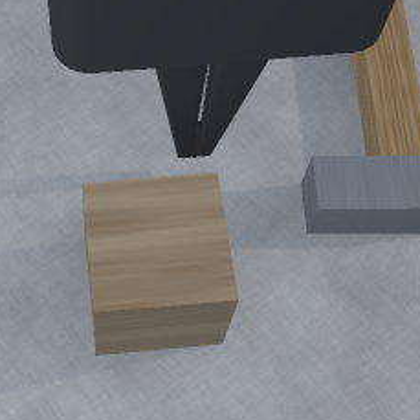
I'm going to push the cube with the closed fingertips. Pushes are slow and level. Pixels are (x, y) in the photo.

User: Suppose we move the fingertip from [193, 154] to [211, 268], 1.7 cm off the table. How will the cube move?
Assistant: It slides, and turns clockwise by about 25° (seen from above).
